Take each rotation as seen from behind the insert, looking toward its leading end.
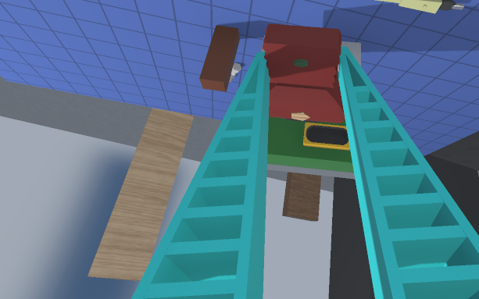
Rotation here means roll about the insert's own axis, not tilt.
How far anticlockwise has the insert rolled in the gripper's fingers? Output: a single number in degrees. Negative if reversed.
-9
